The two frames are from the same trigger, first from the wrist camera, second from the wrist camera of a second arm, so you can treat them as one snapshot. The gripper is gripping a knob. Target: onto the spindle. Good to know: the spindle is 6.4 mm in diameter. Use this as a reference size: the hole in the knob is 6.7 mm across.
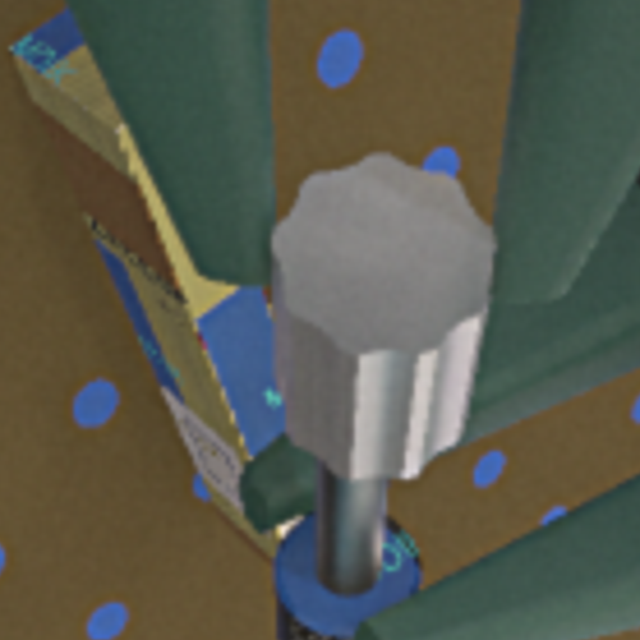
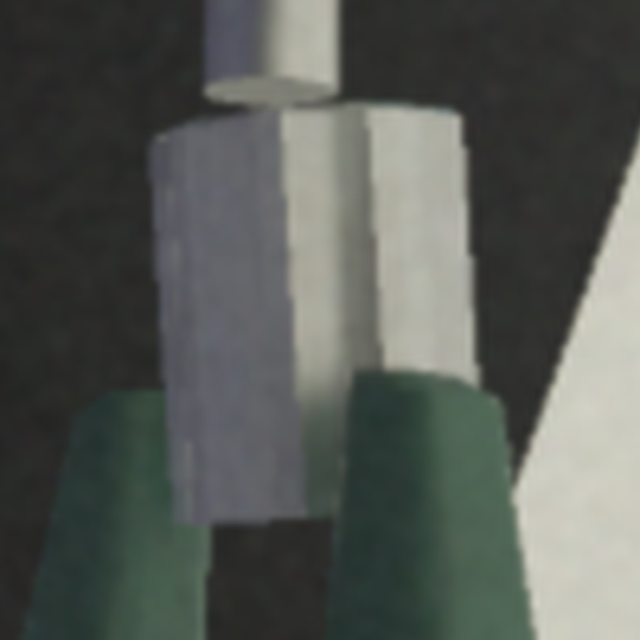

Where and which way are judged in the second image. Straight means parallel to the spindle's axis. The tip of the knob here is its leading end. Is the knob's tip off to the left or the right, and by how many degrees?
The left, 3.6°
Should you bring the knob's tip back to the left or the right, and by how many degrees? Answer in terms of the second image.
The right, 3.6°
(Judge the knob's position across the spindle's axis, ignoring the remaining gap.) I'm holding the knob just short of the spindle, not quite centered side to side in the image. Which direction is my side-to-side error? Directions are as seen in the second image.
Rightward.
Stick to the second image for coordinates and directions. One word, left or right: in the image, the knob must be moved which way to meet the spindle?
left
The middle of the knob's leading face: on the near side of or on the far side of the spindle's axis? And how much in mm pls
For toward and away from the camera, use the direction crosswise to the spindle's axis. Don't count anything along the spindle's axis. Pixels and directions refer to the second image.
0.4 mm to the near side
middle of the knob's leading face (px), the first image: [373, 394]
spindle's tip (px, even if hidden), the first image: [354, 394]
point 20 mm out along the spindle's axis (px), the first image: [361, 227]
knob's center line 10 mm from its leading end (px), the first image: [379, 325]
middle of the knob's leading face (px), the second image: [307, 129]
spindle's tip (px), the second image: [270, 91]
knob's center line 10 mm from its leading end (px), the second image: [320, 336]
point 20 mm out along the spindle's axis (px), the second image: [269, 504]
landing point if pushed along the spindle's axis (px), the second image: [307, 89]
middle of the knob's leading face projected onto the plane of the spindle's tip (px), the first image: [372, 407]
